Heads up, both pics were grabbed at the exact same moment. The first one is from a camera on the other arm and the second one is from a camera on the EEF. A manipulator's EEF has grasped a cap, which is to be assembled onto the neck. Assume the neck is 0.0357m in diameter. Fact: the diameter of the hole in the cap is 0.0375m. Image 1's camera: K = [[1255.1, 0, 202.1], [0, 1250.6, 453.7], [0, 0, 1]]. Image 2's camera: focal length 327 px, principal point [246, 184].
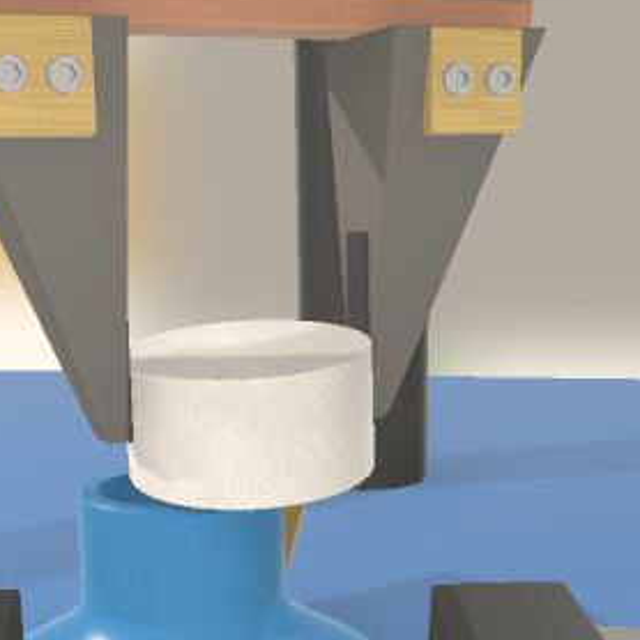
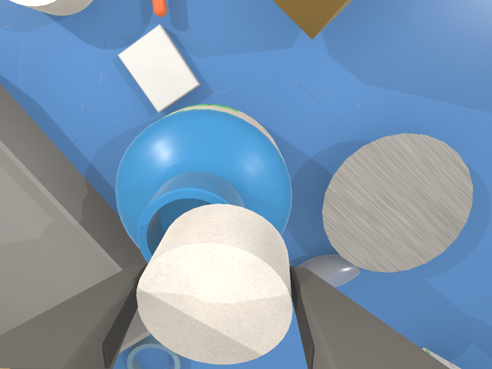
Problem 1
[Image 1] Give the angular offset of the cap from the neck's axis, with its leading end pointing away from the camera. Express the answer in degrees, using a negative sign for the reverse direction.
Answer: 7

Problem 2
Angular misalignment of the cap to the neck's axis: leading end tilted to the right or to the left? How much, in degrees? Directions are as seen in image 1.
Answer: Right, 2°

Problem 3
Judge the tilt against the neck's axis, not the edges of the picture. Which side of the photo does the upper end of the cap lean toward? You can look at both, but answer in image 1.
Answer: The left.

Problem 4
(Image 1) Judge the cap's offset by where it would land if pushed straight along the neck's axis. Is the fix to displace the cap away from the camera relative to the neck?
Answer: Yes

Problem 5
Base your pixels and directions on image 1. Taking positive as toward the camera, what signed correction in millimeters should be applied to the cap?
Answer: -1.1 mm

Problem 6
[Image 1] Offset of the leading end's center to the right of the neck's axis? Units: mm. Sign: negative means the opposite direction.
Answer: 12.3

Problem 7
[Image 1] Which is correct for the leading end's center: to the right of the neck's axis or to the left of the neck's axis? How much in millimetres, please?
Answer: Right, 12.3 mm
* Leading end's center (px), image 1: [251, 467]
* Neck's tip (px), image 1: [180, 486]
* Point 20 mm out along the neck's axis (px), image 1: [177, 371]
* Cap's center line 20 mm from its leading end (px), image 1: [245, 354]
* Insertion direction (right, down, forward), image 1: [0.03, 0.98, 0.20]
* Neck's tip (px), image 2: [191, 239]
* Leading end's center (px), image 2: [224, 260]
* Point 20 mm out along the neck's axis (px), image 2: [180, 274]
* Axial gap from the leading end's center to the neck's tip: 3.3 mm
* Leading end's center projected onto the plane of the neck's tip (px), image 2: [224, 255]
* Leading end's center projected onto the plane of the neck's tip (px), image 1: [252, 485]

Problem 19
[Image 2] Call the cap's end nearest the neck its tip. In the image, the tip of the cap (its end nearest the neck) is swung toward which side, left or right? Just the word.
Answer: right
